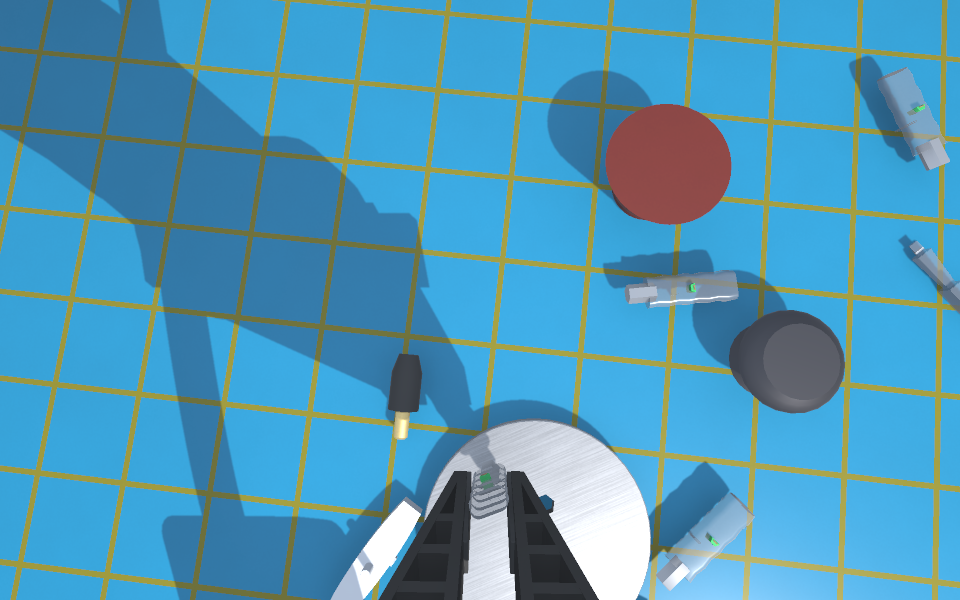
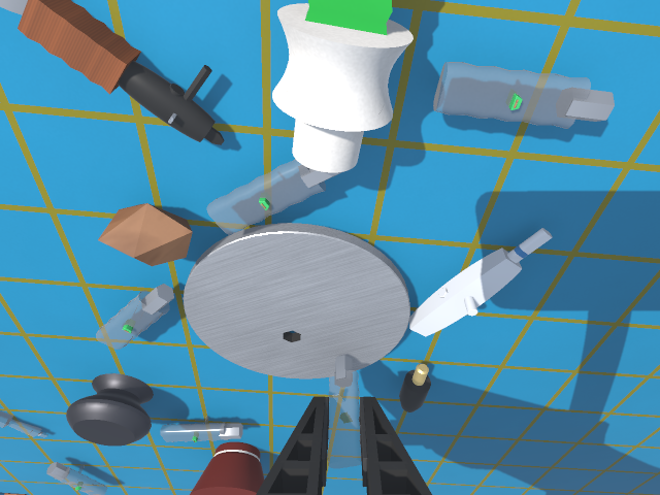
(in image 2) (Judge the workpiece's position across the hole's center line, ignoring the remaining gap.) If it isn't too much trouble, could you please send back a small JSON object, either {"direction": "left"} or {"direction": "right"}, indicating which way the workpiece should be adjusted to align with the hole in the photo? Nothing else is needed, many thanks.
{"direction": "left"}
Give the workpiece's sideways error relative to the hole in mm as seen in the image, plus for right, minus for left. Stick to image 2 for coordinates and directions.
+21 mm
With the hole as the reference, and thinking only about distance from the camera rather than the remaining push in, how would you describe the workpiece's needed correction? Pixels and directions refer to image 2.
Closer to the camera
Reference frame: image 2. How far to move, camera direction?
12 mm toward the camera.
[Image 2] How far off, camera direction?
12 mm too far from the camera.
